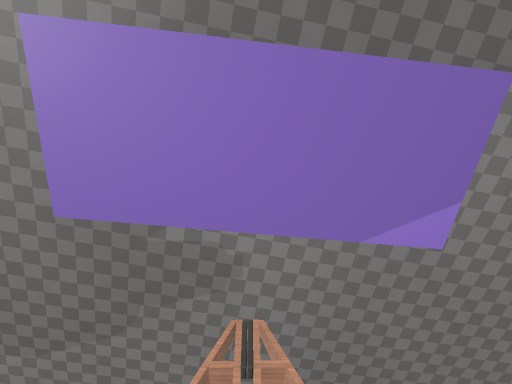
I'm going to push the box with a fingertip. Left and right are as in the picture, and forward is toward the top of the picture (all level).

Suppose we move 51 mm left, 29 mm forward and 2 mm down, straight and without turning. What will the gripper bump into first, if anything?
Nothing
